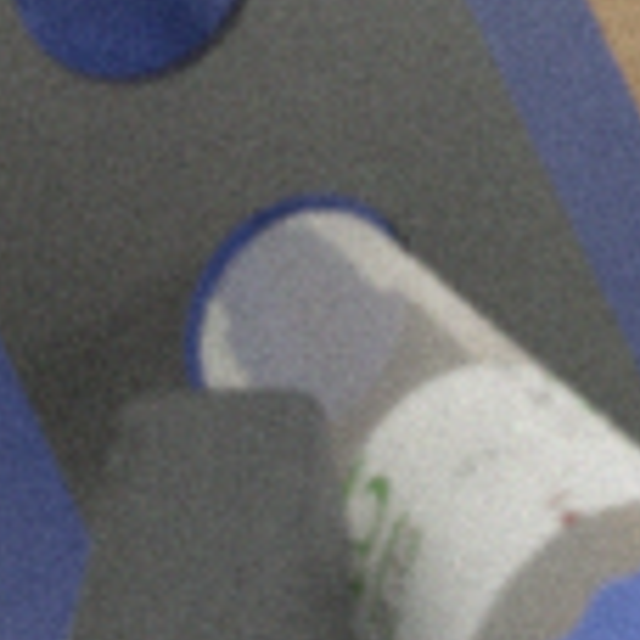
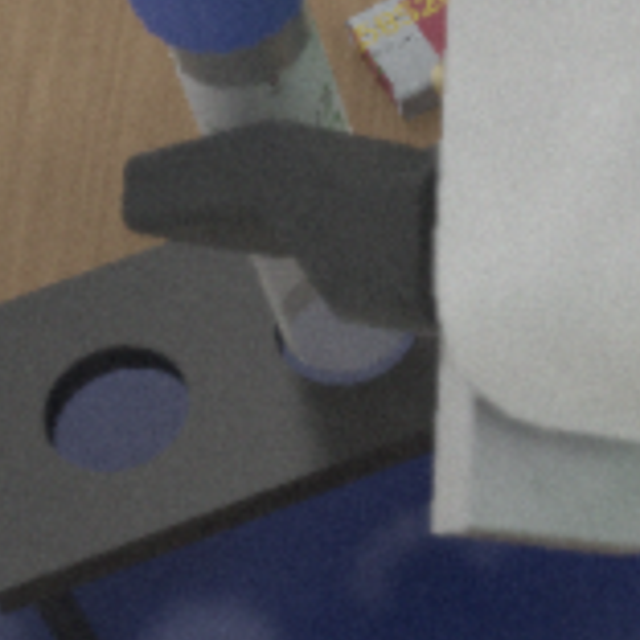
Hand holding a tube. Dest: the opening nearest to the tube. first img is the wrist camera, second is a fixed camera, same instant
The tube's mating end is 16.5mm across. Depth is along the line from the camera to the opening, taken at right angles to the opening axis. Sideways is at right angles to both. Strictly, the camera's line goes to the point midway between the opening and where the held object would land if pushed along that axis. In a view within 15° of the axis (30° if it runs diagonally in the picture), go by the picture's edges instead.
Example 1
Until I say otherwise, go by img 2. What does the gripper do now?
It's lined up and straight, so slide it straight in.
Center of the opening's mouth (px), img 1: (308, 324)
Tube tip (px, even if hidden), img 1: (308, 326)
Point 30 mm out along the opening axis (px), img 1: (418, 457)
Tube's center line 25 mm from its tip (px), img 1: (396, 432)
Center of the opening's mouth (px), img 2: (346, 322)
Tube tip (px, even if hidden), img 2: (347, 321)
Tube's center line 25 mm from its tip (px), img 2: (307, 213)
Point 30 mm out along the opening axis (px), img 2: (299, 191)
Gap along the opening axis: 0.2 mm
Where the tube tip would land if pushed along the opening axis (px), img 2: (347, 322)
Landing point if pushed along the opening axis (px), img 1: (308, 325)
